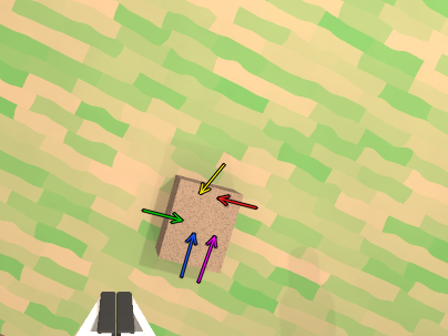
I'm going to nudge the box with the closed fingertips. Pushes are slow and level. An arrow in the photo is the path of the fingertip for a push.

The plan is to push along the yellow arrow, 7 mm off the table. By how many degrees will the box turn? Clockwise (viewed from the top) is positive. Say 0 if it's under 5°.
-13

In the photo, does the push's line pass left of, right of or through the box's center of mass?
Left of it

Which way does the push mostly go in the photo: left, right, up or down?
down

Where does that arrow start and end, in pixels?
From (223, 164) to (200, 193)
